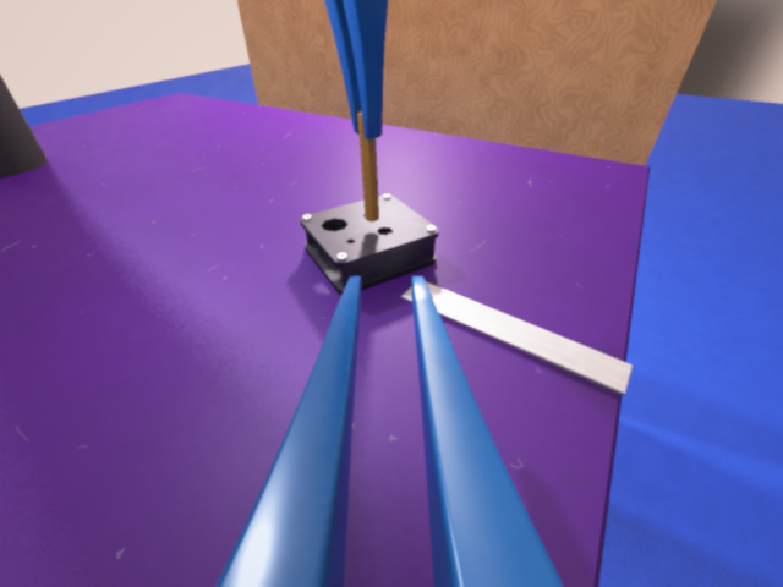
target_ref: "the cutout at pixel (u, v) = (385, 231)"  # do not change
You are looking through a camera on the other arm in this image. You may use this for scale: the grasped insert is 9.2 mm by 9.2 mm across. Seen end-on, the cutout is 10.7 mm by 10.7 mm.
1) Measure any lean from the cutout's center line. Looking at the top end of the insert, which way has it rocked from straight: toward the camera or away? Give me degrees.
Away from the camera, 3°
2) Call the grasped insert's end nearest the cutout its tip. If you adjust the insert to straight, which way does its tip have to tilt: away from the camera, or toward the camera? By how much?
Away from the camera, 3 degrees
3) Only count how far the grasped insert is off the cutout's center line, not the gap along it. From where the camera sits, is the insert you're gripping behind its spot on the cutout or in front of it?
Behind
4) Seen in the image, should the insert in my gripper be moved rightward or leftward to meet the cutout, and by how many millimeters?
Rightward, 8.6 mm
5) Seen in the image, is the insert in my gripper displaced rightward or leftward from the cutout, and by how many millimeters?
Leftward, 8.6 mm
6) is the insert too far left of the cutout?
yes
